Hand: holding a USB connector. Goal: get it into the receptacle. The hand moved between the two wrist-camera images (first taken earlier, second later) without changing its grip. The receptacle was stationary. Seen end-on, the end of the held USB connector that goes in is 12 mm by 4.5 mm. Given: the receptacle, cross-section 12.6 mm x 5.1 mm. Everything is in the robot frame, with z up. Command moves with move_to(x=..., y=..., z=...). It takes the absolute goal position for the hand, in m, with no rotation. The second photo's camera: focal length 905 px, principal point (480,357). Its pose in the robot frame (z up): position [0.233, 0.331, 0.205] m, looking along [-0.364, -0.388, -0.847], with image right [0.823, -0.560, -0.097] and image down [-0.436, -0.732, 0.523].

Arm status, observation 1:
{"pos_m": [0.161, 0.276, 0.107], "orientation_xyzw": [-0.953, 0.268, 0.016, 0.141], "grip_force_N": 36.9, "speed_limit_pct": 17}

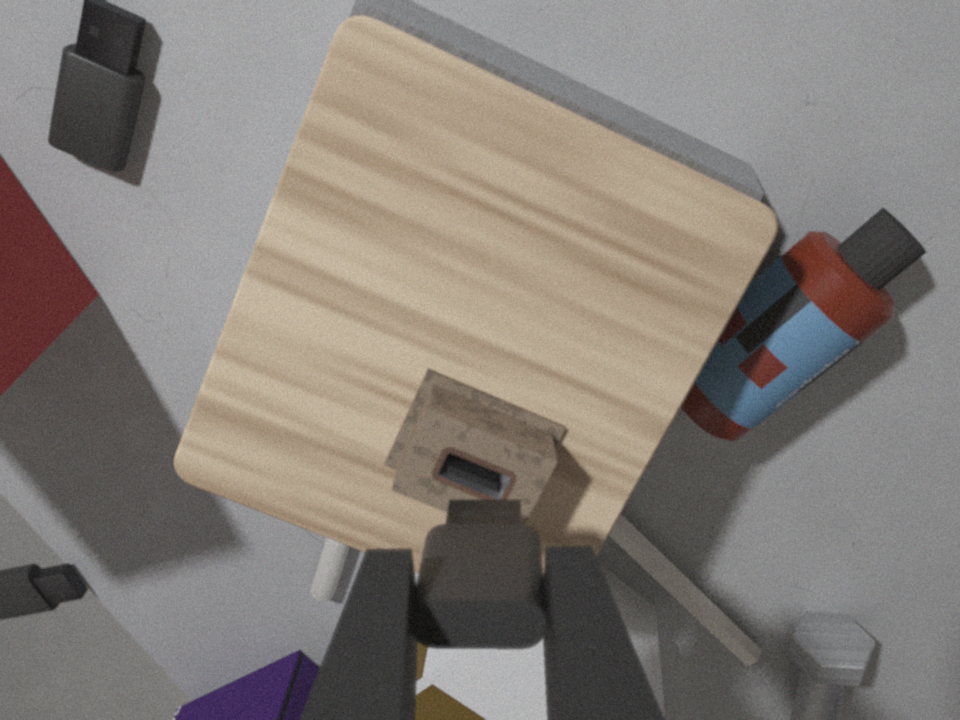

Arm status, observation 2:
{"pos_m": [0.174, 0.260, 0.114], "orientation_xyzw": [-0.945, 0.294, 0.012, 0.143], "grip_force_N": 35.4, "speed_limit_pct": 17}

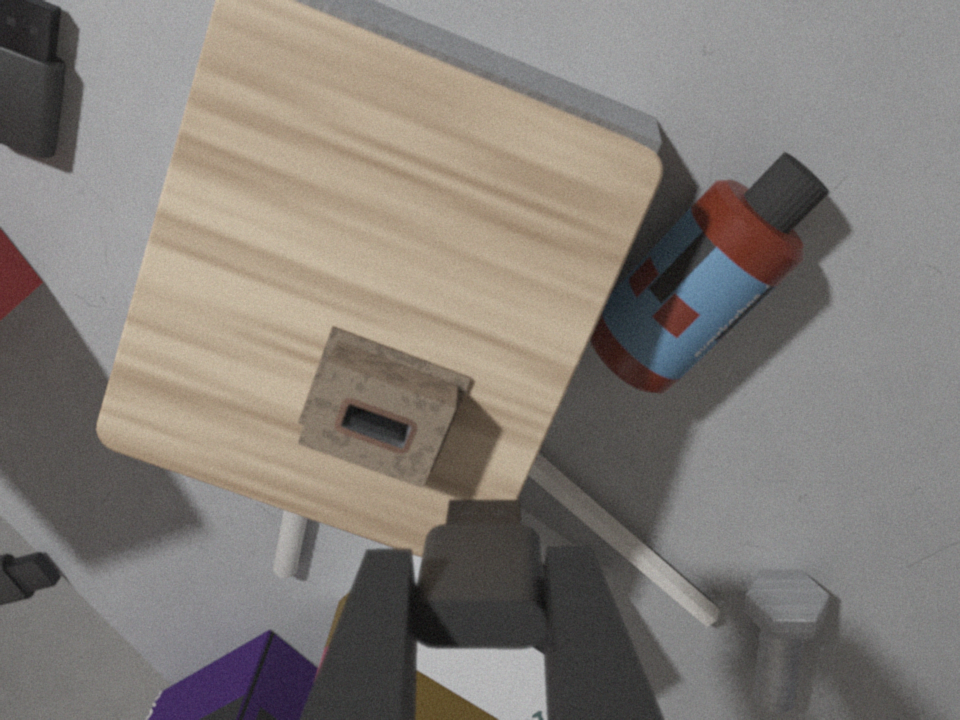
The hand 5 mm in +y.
move_to(x=0.174, y=0.265, z=0.114)
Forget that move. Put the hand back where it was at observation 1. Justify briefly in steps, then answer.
Now at [0.174, 0.260, 0.114]
Move by [-0.013, 0.016, -0.007]
x: 0.174 - 0.013 = 0.161
y: 0.260 + 0.016 = 0.276
z: 0.114 - 0.007 = 0.107
Answer: move_to(x=0.161, y=0.276, z=0.107)
